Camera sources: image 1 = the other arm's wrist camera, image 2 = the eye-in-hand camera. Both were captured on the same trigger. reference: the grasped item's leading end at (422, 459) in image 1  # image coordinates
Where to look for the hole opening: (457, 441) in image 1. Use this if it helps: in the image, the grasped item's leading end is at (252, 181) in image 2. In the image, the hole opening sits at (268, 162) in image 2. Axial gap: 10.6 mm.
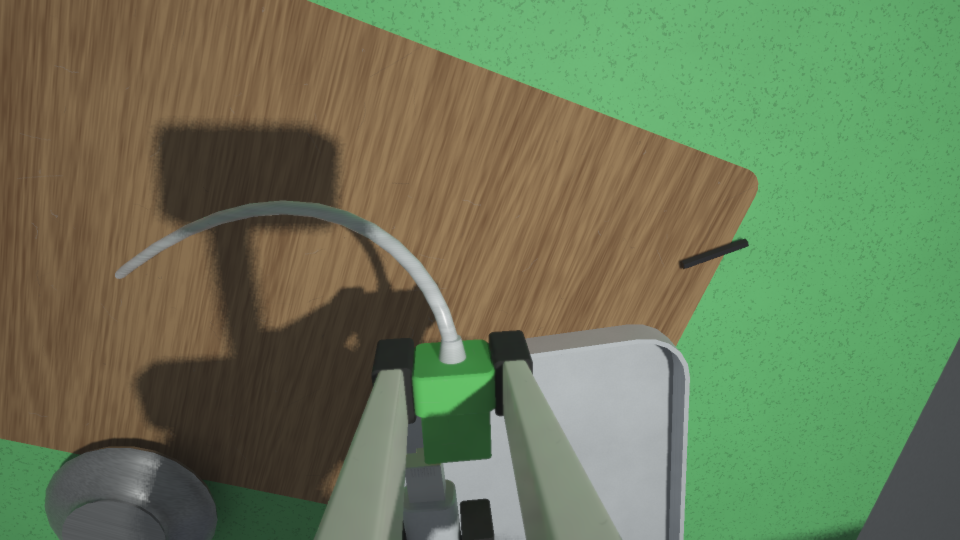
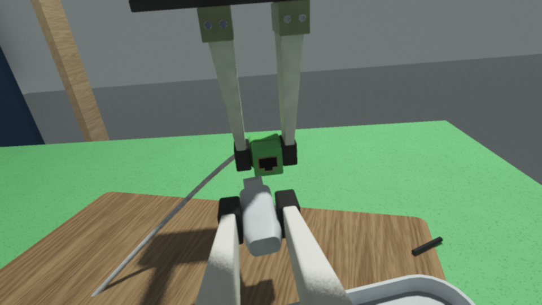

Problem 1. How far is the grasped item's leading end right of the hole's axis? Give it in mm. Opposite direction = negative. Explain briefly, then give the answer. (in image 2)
Tip at (252, 181), hole at (268, 162)
Gap along the axis ≈ 10.6 mm
Pushed straight in, it lands at (252, 173)
Its miss has a component of 17.6 px left
Scale that way ≈ 1.52 px/mm
Offset = 17.6 / 1.52 = 11.6 mm
=> -11.6
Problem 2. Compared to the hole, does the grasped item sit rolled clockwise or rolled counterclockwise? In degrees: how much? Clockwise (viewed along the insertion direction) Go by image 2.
Counterclockwise, 4°
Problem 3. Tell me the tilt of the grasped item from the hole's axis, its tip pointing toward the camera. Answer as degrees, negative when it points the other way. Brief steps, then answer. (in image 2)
Tip at (252, 181)
50 mm back along its center line: (263, 237)
If it were straight, that would be at (257, 231)
The difference has a component of 7.4 px away from the camera
At about 1.73 px/mm, that's 7.4 / 1.73 = 4.3 mm
Its back end leans asin(4.3 / 50) = 5° that way, so its tip points toward the camera
=> 5
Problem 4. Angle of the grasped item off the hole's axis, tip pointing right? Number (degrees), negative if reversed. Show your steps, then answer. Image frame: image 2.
Tip at (252, 181)
50 mm back along its center line: (263, 237)
If it were straight, that would be at (257, 231)
The difference has a component of 4.2 px right
At about 2.13 px/mm, that's 4.2 / 2.13 = 2.0 mm
Its back end leans asin(2.0 / 50) = 2° that way, so its tip points left
=> -2
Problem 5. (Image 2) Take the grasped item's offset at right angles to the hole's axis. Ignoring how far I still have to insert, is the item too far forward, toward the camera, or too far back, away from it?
It's too far back.
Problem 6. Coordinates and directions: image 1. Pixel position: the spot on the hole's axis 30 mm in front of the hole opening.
(461, 520)
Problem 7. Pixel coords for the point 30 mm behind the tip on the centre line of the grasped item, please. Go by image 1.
(433, 526)
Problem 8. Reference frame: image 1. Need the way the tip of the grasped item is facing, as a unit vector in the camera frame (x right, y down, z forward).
[-0.07, -0.92, -0.39]
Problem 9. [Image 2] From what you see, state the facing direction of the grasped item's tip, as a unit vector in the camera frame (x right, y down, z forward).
[-0.16, -0.44, 0.88]
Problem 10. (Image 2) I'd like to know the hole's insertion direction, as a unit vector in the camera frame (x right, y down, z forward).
[-0.11, -0.37, 0.92]
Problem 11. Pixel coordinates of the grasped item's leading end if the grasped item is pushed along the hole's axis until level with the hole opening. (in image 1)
(420, 430)
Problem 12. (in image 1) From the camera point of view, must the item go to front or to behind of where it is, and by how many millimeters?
To front, 7.0 mm
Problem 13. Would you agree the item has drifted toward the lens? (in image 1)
No
